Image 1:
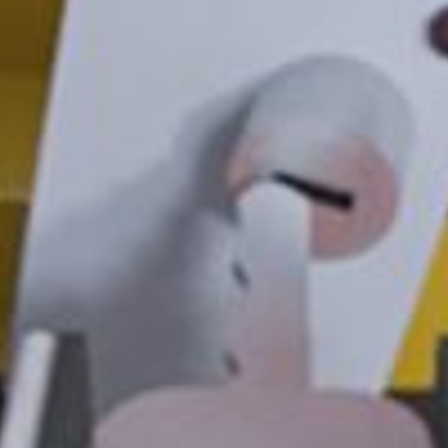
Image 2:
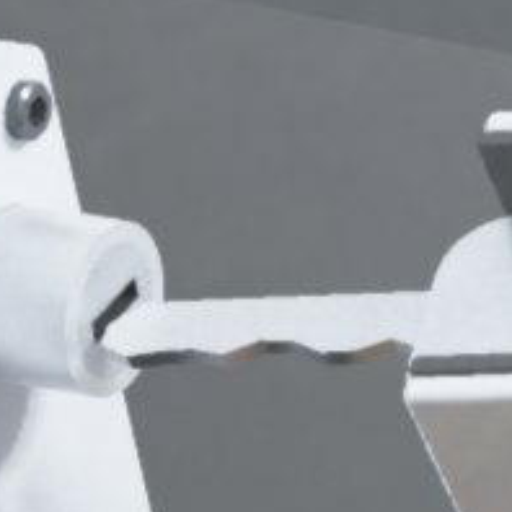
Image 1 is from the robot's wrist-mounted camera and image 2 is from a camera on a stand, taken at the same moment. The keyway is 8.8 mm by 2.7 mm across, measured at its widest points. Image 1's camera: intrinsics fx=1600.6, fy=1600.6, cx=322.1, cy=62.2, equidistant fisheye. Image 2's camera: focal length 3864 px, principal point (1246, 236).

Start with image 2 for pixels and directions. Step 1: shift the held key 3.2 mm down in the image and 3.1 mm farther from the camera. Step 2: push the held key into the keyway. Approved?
No. That move goes the wrong way. Swing the held key's back end 11.1° down in the image and 3.9° closer to the camera, pivoting on its tip. Roll it 13.2° clockwise, as seen from its back end. Shift the held key 3.2 mm up in the image and 3.1 mm farther from the camera. Then slide it straight in.
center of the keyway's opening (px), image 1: (313, 191)
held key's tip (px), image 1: (267, 193)
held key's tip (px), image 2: (109, 341)
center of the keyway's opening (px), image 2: (114, 309)
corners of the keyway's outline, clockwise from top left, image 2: (134, 275), (139, 296), (95, 345), (90, 323)
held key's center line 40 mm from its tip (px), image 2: (484, 326)
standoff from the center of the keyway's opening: 1.8 mm
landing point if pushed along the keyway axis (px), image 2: (93, 338)
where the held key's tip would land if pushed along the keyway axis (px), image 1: (271, 183)
